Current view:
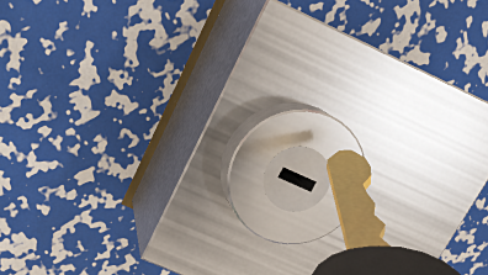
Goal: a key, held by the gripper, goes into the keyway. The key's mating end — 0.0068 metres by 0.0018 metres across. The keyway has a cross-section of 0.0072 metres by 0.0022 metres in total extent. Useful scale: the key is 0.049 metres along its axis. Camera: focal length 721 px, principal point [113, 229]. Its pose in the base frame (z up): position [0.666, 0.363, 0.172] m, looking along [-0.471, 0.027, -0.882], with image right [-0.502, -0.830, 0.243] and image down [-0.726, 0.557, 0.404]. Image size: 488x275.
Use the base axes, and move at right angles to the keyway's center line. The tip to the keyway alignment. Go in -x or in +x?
-x
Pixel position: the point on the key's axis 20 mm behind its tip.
[363, 219]
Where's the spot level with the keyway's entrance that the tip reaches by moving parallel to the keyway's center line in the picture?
[329, 143]
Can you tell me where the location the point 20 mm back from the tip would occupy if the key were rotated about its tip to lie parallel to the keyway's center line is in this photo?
[388, 184]
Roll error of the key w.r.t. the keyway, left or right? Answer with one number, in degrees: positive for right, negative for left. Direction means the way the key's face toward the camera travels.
-30
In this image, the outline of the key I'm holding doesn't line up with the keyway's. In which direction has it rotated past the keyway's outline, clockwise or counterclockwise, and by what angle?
Counterclockwise, 30°.
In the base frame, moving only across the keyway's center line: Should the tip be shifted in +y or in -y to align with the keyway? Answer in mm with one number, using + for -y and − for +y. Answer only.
-8.2
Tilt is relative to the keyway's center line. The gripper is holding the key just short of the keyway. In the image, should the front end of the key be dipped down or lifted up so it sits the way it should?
down
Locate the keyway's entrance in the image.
[297, 179]
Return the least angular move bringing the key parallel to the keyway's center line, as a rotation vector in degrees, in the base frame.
[15, 10, -5]
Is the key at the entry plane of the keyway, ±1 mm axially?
No
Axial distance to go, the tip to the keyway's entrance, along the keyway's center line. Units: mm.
9.1 mm
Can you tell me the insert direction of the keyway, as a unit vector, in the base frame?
[-0.20, -0.14, -0.97]
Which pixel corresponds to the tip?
[344, 154]
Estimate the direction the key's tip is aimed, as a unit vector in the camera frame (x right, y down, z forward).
[0.11, -0.58, 0.81]
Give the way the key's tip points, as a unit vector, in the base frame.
[-0.02, -0.39, -0.92]
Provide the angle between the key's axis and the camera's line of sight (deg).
31°
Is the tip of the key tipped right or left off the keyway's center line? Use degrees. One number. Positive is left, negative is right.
-8
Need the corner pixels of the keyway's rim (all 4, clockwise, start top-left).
[283, 166], [316, 181], [310, 192], [277, 177]
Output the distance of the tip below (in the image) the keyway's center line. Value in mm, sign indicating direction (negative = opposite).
-6.9
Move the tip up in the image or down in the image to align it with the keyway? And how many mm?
Down, 6.9 mm
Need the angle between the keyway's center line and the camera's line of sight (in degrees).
21°
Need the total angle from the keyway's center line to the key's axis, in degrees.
18°
